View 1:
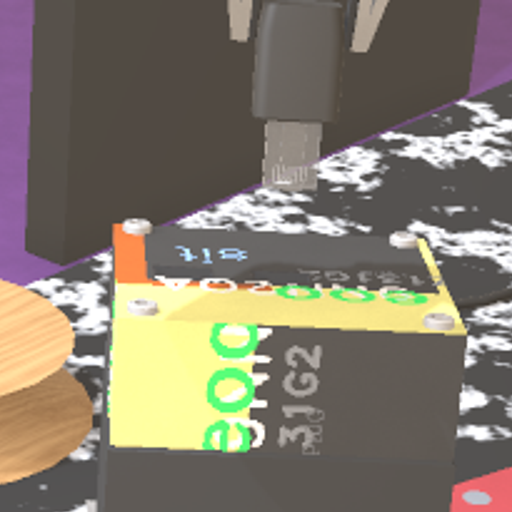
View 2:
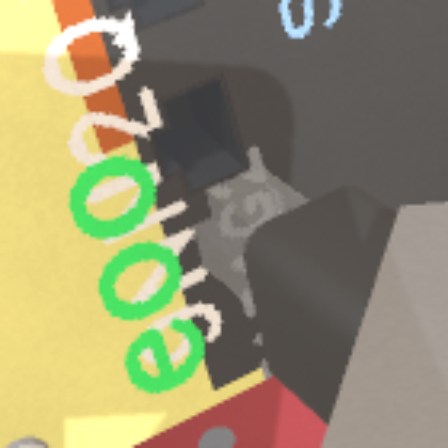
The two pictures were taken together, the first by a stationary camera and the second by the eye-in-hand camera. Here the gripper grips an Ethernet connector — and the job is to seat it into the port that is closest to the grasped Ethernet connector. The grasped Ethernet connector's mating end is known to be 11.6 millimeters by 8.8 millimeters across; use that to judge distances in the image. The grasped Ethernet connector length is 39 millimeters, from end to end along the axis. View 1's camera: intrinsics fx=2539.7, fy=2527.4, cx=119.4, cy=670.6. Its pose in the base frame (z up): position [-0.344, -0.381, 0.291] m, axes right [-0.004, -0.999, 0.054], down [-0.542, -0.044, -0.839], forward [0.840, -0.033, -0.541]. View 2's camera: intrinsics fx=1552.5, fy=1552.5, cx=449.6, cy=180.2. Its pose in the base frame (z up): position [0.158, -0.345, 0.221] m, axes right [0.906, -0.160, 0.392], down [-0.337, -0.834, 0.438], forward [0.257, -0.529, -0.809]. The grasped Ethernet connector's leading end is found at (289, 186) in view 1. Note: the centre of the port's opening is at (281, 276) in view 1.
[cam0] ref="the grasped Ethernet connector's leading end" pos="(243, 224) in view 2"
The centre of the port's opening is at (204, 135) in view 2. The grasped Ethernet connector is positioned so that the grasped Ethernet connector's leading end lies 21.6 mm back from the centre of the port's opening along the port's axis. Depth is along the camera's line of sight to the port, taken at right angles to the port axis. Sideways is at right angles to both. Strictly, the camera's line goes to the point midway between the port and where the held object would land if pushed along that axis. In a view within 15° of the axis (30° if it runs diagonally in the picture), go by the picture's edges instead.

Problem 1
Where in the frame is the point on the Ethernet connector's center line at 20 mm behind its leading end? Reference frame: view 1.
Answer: (296, 94)
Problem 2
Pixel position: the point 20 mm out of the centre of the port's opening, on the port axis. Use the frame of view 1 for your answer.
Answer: (289, 188)
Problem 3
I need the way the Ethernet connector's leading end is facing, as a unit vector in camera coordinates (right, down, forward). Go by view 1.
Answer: [-0.05, 0.94, 0.35]
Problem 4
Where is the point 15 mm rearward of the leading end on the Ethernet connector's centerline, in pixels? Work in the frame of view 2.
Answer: (316, 282)
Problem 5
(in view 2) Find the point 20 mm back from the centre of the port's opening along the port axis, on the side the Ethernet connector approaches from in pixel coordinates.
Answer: (278, 203)
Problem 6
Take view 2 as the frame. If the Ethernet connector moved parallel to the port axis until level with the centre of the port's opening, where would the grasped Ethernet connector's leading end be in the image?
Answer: (166, 148)
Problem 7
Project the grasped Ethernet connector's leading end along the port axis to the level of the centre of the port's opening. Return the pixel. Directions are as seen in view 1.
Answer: (281, 282)
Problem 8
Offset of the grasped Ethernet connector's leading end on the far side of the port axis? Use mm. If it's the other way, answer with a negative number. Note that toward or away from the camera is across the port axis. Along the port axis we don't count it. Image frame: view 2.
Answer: -3
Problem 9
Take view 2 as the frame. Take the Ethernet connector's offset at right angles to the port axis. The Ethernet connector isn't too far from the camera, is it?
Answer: No, it isn't.
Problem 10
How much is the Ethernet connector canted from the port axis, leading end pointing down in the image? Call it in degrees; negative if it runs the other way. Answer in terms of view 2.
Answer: 4
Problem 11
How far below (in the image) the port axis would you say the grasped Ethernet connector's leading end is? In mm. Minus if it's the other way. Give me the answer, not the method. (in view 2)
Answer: 4
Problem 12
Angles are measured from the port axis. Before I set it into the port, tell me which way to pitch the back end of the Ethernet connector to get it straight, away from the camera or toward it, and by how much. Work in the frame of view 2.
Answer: Toward the camera by 2°
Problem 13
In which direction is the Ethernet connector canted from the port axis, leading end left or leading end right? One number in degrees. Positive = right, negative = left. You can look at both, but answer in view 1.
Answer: 0
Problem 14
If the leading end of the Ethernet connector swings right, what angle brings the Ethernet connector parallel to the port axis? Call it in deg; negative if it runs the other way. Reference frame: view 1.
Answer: 0
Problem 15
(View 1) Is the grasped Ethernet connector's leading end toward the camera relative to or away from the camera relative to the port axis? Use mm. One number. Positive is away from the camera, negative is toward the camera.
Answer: -5
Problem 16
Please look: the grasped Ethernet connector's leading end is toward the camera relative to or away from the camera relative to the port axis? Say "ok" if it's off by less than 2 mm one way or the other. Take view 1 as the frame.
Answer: toward
